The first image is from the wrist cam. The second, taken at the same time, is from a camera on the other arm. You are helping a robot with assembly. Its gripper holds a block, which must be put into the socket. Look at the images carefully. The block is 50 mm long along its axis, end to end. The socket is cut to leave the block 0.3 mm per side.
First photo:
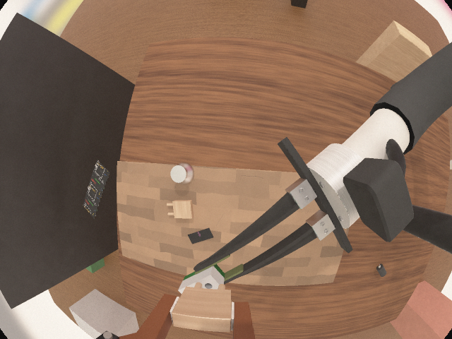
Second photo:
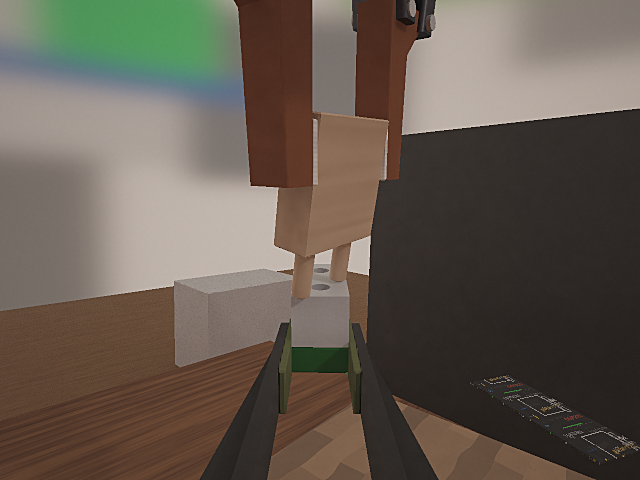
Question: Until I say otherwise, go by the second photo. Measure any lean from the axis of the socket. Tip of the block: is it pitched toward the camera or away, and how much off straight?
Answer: Away, 6°
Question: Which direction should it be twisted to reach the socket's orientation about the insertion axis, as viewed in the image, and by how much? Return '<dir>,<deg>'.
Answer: counterclockwise,37
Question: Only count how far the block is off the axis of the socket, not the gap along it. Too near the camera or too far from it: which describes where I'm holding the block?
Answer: Too near the camera.
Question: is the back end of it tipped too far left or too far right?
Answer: right
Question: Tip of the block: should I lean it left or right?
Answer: Right.
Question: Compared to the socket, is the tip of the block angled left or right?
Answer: Left.
